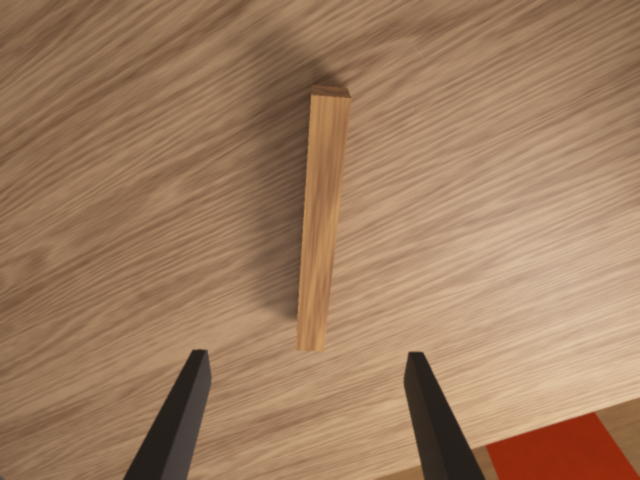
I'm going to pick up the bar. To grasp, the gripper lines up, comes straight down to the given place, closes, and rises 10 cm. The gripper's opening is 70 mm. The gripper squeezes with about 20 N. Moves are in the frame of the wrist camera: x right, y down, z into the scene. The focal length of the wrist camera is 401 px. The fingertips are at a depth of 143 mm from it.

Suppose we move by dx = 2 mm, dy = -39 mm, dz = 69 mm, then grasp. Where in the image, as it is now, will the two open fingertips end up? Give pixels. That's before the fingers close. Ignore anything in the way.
(248, 249) and (381, 251)

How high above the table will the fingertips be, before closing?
35 mm

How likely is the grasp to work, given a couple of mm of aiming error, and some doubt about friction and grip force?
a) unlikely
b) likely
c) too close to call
a
